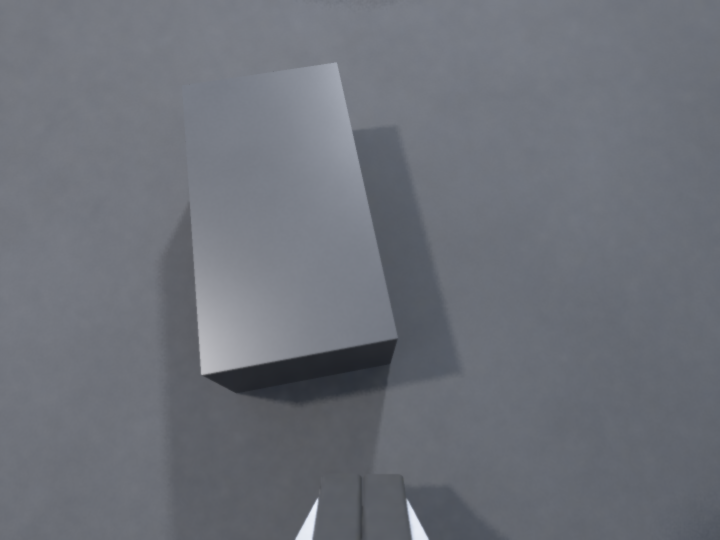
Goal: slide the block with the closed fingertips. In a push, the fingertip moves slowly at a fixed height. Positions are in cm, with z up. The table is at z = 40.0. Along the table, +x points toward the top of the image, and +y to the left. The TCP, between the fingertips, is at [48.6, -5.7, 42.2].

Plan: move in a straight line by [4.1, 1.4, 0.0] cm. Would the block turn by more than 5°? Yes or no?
No

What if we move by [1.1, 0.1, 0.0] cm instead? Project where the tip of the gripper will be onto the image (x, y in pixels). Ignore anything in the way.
[358, 441]
